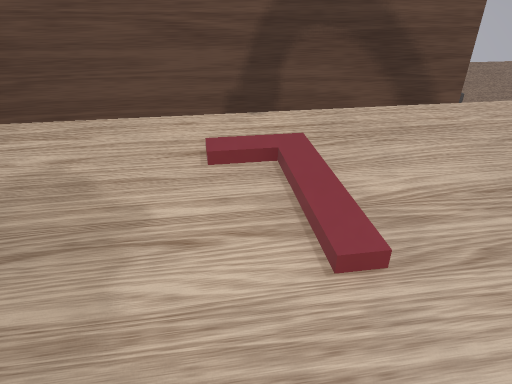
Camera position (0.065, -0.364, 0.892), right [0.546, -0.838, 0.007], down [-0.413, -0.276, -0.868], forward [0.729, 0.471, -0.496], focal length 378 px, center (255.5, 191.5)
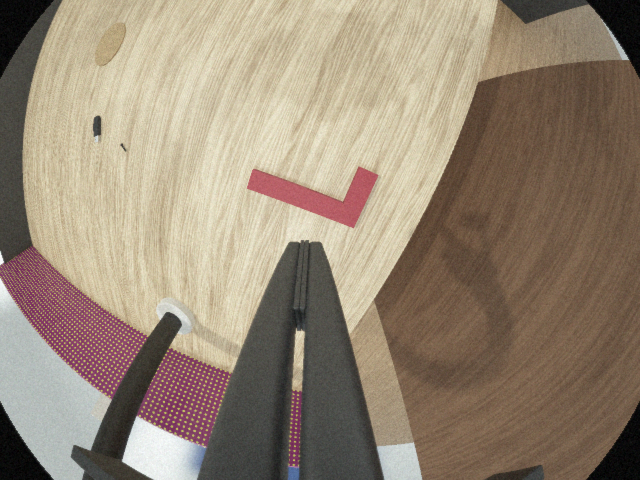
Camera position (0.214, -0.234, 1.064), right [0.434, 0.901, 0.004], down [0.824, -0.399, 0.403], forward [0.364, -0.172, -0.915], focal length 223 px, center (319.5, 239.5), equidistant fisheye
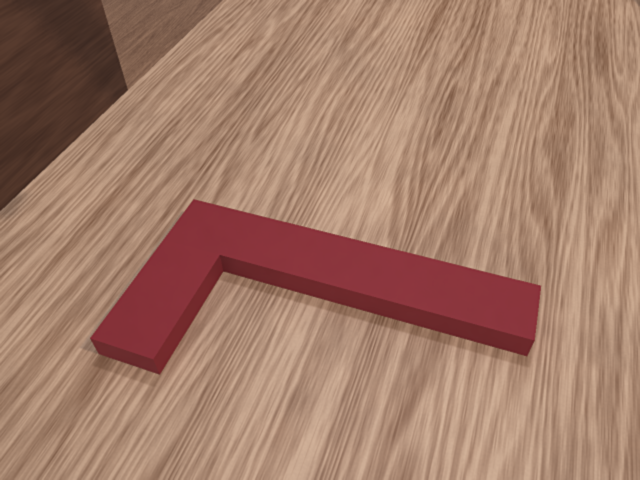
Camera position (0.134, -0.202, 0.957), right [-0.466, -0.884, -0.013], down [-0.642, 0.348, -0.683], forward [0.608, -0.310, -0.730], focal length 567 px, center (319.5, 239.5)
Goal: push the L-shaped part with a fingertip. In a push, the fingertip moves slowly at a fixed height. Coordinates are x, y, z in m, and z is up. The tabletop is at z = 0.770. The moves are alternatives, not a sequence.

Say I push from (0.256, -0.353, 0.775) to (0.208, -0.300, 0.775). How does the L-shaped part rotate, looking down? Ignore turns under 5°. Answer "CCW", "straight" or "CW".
CW

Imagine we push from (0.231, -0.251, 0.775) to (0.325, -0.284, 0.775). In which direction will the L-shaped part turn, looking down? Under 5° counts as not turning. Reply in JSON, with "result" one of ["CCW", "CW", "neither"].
{"result": "CCW"}

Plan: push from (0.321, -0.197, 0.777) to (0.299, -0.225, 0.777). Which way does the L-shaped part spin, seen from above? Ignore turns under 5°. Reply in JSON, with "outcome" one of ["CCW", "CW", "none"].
{"outcome": "none"}

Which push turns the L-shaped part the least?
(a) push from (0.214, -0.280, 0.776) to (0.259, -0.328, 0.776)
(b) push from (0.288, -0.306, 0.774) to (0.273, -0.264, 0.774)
(b)

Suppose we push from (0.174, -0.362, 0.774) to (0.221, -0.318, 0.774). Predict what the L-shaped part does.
It slides along with almost no turn.

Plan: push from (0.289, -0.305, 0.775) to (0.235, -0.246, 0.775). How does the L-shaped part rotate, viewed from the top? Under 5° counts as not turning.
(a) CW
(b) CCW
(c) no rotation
a

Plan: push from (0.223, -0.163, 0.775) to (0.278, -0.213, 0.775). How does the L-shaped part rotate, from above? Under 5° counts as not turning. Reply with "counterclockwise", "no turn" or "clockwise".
clockwise

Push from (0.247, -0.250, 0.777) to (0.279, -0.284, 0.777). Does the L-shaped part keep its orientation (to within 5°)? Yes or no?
No

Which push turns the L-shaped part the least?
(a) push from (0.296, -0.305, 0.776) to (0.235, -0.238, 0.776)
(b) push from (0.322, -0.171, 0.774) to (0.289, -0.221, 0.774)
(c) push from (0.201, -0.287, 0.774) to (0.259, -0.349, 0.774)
(b)
